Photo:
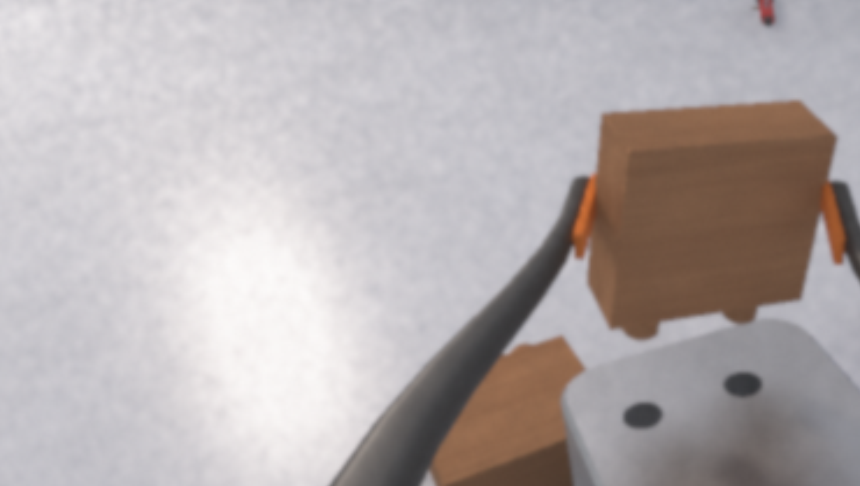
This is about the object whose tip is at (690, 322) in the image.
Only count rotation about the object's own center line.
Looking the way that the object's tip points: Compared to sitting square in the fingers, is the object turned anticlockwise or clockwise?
anticlockwise
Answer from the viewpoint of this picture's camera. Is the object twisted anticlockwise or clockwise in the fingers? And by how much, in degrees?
23.8° anticlockwise
